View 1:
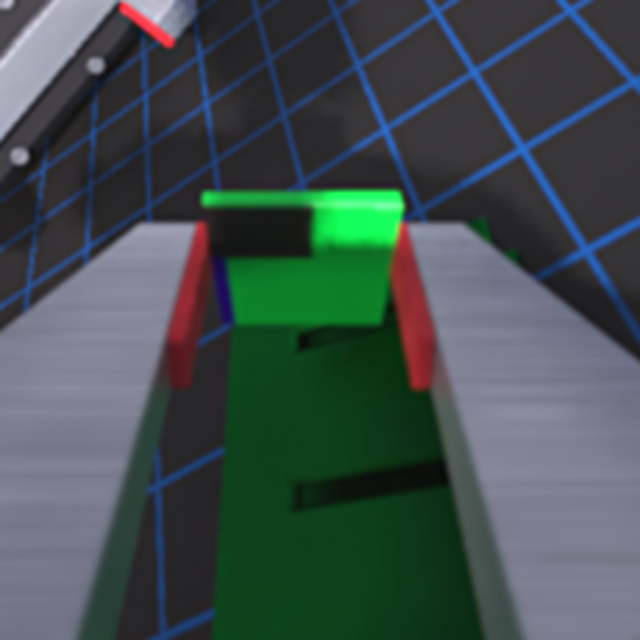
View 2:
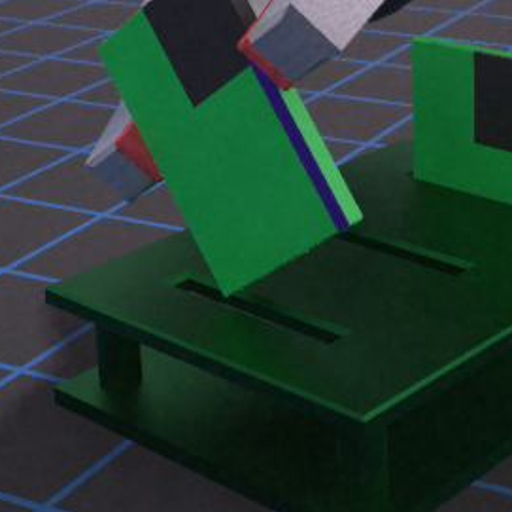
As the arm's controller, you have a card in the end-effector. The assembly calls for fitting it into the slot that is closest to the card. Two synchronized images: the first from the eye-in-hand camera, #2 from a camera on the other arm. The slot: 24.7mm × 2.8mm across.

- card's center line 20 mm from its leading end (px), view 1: [301, 250]
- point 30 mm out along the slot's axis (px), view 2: [239, 43]
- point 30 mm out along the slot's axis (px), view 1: [238, 244]
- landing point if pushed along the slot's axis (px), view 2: [294, 319]
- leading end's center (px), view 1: [301, 318]
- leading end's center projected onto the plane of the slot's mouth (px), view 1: [326, 332]
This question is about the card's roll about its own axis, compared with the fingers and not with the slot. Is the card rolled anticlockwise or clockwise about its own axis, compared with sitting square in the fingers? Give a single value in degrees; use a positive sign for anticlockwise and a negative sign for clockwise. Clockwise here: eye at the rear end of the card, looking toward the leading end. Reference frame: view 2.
0
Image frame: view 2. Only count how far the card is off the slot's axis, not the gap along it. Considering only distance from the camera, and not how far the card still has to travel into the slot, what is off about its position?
It is too close to the camera
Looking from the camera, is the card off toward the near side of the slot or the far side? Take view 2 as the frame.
Near side
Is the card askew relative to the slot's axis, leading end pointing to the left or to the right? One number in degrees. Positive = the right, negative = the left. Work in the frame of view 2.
25
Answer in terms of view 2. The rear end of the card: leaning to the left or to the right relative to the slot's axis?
left
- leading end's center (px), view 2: [291, 260]
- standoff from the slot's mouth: 0.0069 m
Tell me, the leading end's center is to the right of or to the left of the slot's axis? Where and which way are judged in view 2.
right
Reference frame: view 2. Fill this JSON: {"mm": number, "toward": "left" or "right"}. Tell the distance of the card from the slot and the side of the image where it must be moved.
{"mm": 4.3, "toward": "left"}
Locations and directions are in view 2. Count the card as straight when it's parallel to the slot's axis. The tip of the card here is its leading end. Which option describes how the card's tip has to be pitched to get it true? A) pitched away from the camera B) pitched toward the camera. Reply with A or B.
A
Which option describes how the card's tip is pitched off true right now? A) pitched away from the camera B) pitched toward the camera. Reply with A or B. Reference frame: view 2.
B
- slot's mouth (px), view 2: [254, 305]
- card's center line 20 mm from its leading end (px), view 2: [205, 95]
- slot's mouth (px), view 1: [358, 322]
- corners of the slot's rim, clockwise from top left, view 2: [170, 281], [188, 273], [345, 331], [327, 341]
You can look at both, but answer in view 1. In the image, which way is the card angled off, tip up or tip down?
Tip down
